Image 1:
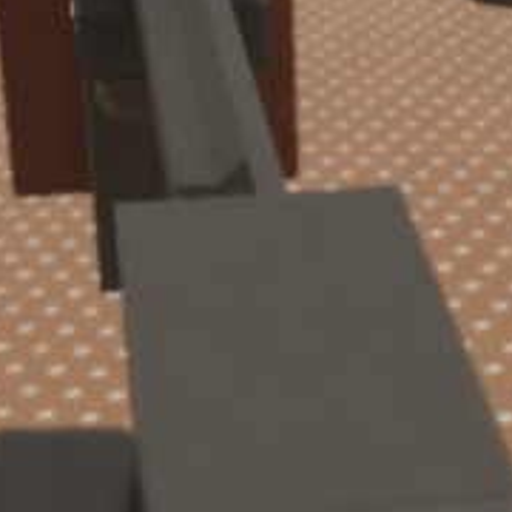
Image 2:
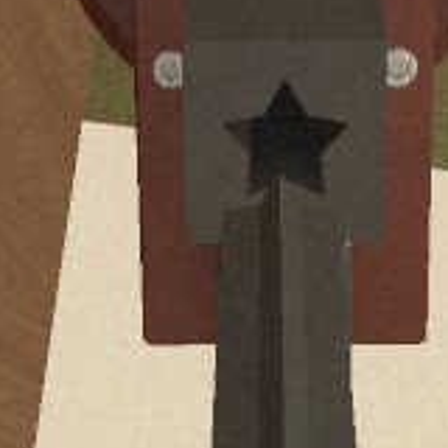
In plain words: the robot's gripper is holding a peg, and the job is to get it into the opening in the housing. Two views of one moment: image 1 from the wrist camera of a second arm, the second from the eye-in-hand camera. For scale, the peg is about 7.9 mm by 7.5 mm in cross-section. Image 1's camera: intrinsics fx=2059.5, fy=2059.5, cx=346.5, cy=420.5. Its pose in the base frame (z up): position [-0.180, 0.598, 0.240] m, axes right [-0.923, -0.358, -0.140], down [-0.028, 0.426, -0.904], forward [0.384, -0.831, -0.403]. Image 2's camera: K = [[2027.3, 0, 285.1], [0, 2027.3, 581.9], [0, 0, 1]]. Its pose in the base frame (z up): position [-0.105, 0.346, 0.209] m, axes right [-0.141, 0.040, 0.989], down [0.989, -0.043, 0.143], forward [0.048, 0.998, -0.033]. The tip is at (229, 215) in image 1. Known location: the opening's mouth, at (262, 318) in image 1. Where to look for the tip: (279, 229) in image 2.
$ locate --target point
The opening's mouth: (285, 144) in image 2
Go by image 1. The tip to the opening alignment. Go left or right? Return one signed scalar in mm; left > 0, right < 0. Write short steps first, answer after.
Tip at (229, 215), opening at (262, 318)
Gap along the axis ≈ 15.9 mm
Pushed straight in, it lands at (253, 326)
Its miss has a component of 10.5 px left
Scale that way ≈ 17.55 px/mm
Offset = 10.5 / 17.55 = 0.6 mm
=> -0.6
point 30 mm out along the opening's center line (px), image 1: (218, 128)
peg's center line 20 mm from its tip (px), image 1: (203, 104)
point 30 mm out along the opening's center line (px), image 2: (287, 304)
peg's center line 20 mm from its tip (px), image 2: (282, 353)
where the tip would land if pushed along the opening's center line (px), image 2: (279, 151)

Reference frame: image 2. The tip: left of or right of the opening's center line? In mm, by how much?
0.5 mm left
